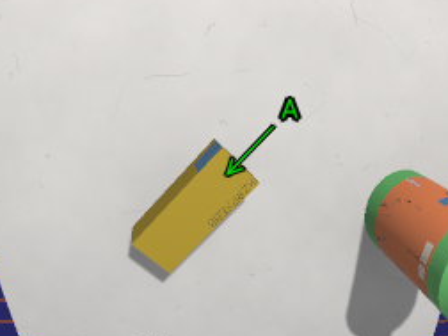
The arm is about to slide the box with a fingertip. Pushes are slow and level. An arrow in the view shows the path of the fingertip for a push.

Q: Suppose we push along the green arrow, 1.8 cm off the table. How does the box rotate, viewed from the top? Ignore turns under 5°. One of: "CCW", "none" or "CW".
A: none
